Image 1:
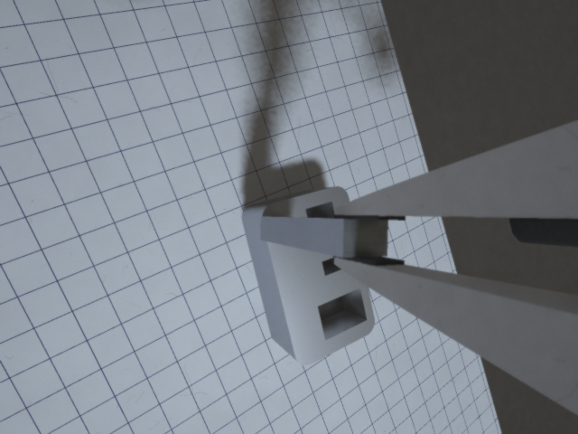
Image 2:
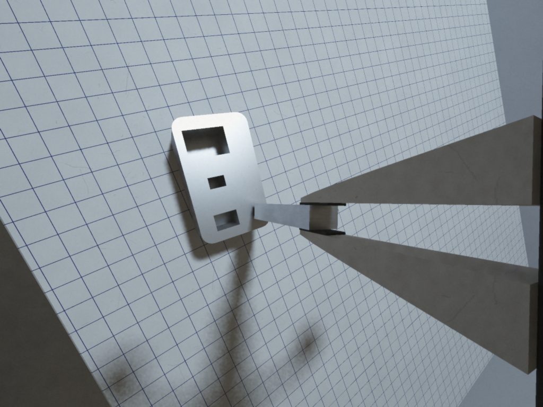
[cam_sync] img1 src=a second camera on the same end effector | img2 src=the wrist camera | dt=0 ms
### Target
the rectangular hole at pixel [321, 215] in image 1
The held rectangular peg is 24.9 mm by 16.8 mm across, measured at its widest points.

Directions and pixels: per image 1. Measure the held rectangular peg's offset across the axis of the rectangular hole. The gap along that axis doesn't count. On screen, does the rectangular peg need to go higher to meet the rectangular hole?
Yes
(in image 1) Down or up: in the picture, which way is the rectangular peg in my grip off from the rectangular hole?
down
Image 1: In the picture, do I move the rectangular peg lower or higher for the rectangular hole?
Move it higher in the picture.
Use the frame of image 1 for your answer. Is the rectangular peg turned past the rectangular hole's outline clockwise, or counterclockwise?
clockwise
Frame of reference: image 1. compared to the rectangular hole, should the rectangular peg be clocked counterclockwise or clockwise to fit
counterclockwise
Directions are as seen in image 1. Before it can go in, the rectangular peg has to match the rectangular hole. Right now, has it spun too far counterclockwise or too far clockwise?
clockwise
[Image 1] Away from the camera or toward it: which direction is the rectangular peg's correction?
Away from the camera.
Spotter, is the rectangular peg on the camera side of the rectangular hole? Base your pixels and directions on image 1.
Yes
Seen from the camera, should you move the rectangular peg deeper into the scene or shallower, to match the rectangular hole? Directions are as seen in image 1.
Deeper
